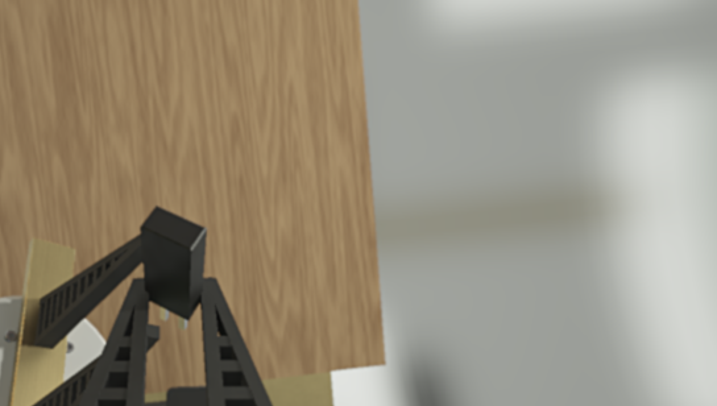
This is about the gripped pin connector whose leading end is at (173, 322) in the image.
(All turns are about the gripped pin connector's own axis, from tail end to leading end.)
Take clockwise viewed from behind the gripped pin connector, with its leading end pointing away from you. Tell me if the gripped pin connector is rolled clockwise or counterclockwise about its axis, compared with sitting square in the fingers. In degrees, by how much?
30.3 deg clockwise

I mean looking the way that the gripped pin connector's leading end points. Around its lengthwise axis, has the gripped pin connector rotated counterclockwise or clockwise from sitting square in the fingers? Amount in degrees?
30.3 deg clockwise

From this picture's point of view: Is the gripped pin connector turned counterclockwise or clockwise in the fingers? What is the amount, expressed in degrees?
30.3 deg clockwise

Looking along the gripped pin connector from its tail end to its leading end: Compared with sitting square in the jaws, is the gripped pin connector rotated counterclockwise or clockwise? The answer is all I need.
Clockwise
